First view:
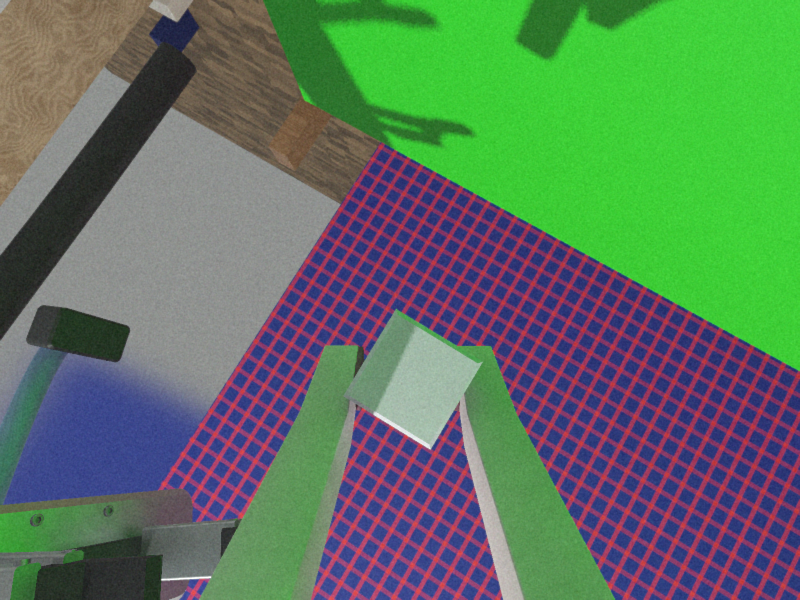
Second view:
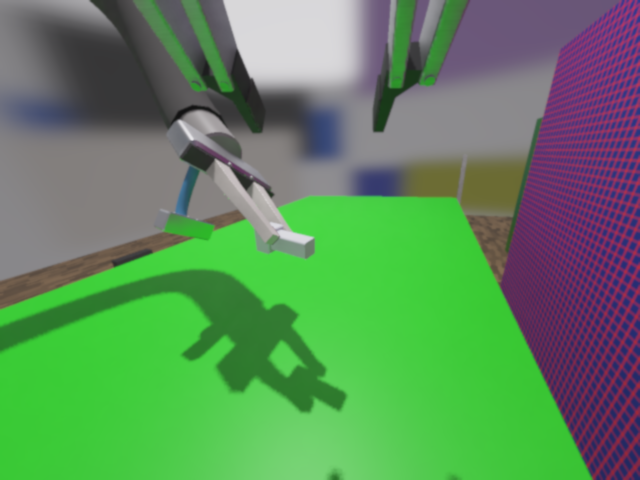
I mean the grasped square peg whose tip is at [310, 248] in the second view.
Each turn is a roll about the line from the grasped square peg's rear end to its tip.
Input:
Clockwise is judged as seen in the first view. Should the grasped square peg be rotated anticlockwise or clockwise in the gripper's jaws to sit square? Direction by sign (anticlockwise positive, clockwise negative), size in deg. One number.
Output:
31
